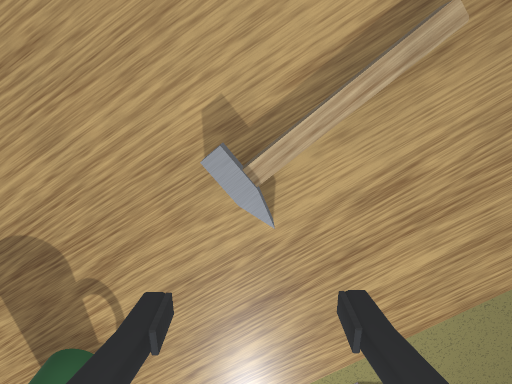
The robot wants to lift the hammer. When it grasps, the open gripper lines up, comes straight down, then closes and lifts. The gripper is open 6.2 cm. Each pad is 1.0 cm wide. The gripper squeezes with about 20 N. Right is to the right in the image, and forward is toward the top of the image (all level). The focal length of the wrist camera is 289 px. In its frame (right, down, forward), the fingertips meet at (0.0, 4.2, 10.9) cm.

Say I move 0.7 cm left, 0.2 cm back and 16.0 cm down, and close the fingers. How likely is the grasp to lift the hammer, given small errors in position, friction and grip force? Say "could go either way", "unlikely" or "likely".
could go either way

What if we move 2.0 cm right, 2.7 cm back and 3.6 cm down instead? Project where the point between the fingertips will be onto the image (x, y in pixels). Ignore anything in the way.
(293, 300)

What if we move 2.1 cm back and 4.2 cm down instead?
(255, 283)

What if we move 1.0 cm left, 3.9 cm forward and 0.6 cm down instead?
(226, 198)

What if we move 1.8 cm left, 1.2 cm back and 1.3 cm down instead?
(213, 305)

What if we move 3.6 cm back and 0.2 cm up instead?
(255, 380)

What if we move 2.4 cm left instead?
(190, 301)
